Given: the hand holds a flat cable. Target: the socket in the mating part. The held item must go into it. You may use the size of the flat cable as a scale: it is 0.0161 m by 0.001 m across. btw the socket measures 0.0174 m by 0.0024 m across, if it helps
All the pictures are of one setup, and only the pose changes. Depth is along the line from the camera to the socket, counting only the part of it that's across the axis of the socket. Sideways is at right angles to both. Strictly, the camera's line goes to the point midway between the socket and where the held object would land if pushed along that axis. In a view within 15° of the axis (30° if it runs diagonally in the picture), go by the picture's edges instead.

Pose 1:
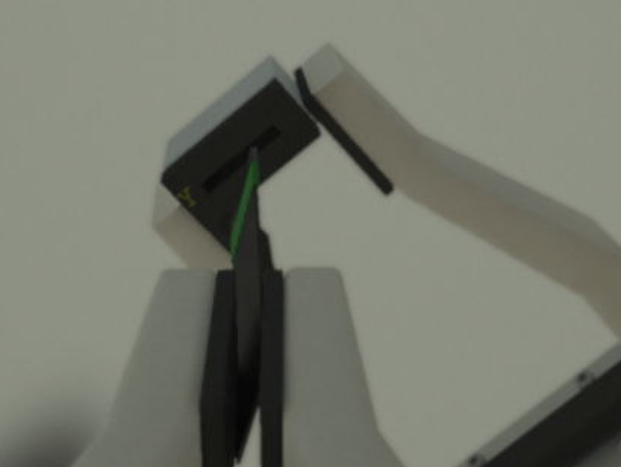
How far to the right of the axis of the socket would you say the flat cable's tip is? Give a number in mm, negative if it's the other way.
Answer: 0.2
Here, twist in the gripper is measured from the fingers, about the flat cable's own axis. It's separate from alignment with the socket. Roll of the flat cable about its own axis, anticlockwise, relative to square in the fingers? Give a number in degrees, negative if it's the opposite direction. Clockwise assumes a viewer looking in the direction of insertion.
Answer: -14
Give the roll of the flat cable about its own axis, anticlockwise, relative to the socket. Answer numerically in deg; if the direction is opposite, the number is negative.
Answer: 37
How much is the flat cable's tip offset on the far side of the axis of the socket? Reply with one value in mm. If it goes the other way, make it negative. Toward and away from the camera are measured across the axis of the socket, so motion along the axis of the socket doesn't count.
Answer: 0.1
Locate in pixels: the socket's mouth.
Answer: (241, 159)

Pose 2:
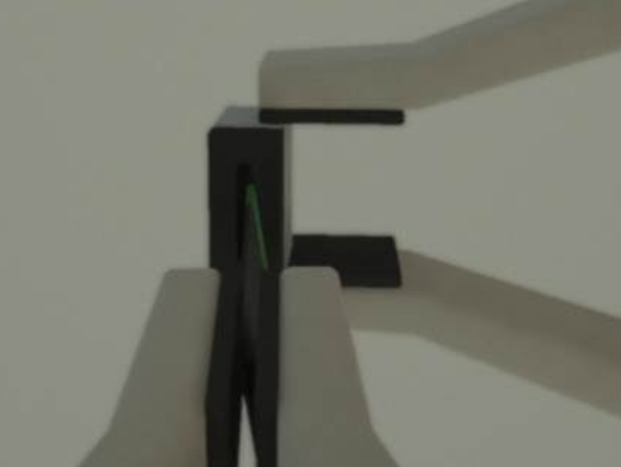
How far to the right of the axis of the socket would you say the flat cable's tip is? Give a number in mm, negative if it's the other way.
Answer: 2.6
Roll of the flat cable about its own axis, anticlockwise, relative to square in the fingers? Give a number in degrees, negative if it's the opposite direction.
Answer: 8
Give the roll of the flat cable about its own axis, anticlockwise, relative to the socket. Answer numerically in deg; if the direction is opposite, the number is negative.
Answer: 8
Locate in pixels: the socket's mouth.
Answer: (244, 213)

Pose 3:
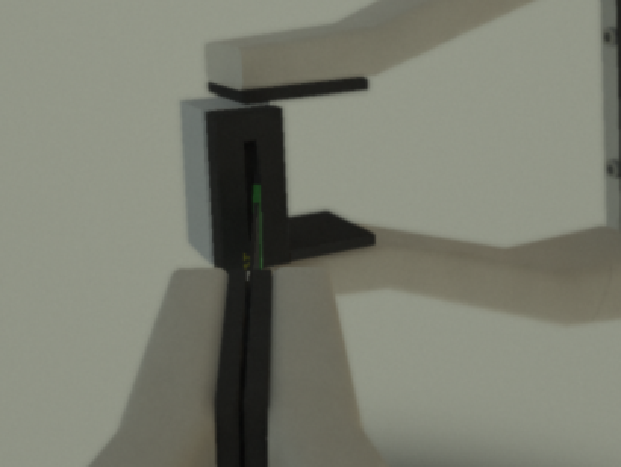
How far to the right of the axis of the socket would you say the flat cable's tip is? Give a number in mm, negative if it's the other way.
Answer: 0.2
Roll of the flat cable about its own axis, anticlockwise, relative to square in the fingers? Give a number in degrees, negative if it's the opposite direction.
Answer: 0
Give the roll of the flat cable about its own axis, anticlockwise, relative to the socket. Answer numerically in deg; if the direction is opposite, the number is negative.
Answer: 0
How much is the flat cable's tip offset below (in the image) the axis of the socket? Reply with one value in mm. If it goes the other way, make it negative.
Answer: 4.1
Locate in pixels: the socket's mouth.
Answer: (253, 191)

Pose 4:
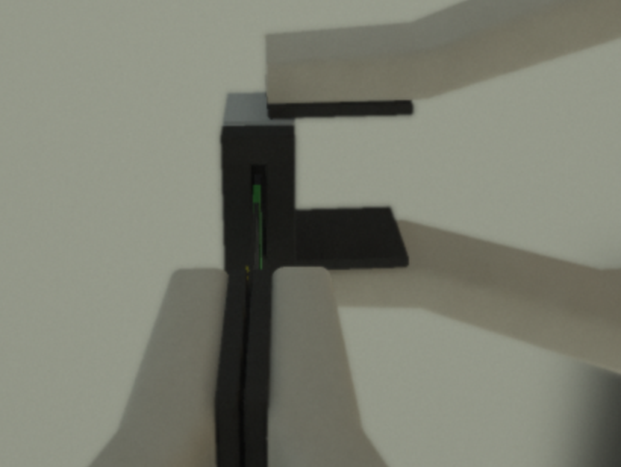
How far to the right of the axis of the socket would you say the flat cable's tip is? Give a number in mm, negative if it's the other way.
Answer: 0.0
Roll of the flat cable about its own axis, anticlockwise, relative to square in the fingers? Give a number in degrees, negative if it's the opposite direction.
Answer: 0
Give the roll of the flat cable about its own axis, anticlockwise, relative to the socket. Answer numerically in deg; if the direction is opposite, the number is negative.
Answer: 0
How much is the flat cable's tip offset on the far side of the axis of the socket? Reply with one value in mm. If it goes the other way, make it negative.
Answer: 0.3
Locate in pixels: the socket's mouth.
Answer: (259, 211)

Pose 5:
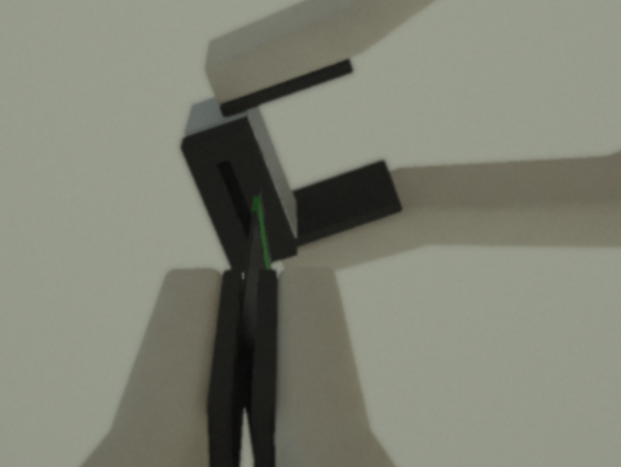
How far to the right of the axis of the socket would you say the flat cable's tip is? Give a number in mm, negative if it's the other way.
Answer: 4.7
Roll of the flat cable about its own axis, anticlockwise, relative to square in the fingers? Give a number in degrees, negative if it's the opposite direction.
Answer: 7
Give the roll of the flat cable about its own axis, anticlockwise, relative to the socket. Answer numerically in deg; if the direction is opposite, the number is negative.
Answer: -12
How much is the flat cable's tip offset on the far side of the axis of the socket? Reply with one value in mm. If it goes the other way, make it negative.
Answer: -0.9
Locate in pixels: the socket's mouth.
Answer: (239, 203)
